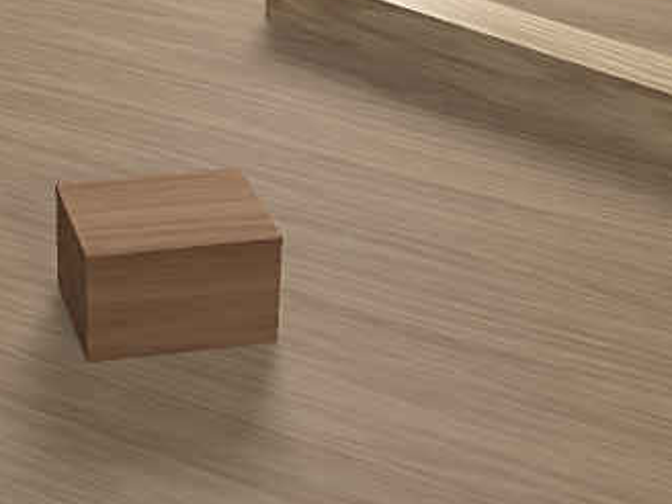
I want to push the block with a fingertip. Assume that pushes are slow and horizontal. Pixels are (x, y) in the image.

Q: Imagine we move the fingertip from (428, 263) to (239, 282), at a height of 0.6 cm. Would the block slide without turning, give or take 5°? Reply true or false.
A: true

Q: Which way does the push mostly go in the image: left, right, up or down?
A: left
